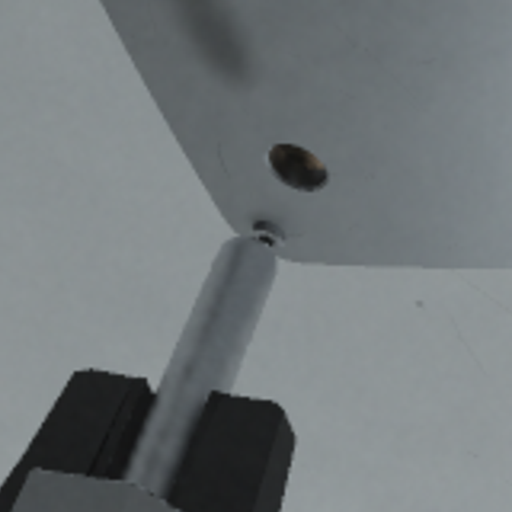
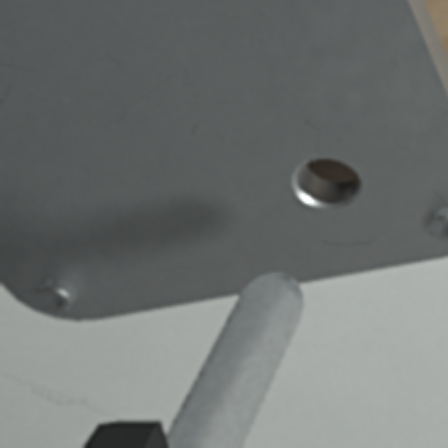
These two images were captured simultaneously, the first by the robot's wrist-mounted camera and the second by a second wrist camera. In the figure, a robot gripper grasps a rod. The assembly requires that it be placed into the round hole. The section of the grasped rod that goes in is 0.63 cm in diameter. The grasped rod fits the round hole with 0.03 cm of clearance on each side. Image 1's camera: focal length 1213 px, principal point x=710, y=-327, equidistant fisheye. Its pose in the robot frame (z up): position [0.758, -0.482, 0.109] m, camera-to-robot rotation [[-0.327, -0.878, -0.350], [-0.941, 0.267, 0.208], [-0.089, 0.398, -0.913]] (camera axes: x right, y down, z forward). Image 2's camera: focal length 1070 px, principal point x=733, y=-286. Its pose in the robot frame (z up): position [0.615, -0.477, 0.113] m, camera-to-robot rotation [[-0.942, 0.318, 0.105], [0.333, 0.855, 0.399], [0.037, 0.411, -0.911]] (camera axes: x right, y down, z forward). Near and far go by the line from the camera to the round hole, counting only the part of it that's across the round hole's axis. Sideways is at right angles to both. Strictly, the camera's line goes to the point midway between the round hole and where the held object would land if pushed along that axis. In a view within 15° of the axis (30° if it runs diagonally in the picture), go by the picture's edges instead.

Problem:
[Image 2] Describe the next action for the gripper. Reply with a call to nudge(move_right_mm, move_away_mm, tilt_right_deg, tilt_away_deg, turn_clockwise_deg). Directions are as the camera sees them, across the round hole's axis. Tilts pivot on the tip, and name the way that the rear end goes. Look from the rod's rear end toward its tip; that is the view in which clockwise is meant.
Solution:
nudge(0.6, -0.3, 5, 2, 0)
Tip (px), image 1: x=255, y=244
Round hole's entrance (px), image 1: x=296, y=167
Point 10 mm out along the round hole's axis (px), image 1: x=263, y=235
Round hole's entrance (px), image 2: x=326, y=183
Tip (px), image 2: x=282, y=282
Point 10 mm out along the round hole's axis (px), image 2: x=296, y=264
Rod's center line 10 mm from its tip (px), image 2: x=236, y=376
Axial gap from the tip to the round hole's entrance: 12.0 mm
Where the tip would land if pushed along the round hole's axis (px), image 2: x=320, y=184
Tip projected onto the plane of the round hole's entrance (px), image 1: x=294, y=163
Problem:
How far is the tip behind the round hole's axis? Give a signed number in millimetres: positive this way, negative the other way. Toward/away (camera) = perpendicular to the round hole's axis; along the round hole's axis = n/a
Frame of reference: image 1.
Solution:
-0.6
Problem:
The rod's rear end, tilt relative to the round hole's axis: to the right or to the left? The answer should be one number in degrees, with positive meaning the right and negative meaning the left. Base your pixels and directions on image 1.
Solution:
1.9
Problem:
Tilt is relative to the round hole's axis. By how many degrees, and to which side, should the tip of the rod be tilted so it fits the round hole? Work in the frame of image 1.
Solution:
1.9° to the right
